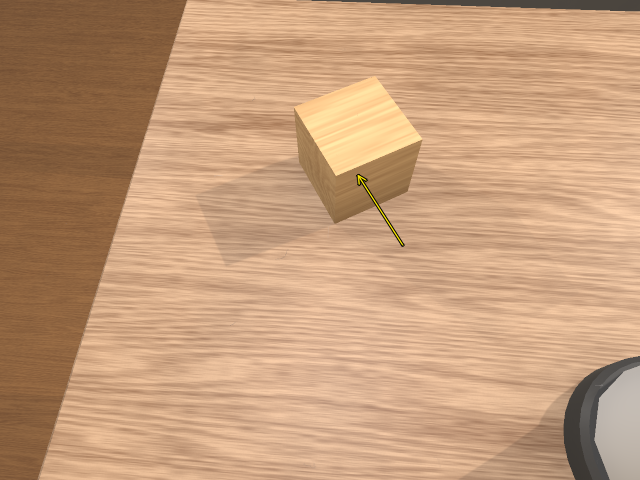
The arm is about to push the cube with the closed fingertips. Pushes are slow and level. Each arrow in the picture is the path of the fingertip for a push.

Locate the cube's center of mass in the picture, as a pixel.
[354, 152]
